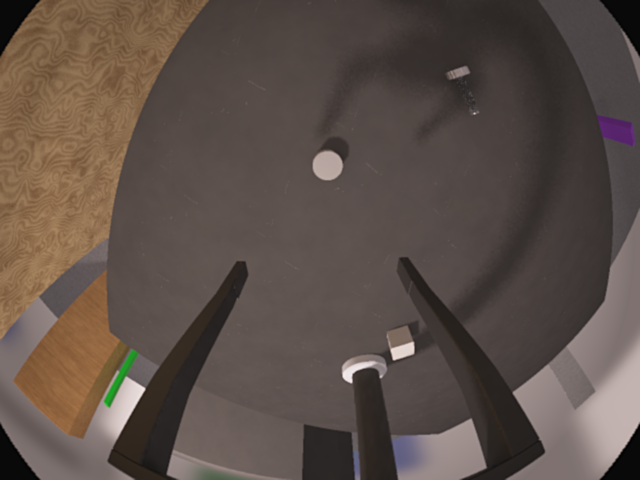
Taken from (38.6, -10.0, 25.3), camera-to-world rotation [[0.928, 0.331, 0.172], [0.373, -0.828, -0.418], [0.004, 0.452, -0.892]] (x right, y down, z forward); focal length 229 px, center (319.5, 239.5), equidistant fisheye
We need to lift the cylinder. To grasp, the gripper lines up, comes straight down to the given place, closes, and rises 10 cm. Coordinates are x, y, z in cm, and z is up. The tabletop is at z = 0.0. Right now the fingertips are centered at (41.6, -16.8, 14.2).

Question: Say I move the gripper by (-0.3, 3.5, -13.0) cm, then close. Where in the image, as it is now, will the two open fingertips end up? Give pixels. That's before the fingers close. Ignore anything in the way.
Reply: (287, 172) and (372, 170)

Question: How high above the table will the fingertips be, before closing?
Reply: 1.1 cm

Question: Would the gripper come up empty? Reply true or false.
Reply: false

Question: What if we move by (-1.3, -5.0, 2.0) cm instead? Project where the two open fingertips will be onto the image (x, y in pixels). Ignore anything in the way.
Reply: (209, 333) and (345, 337)
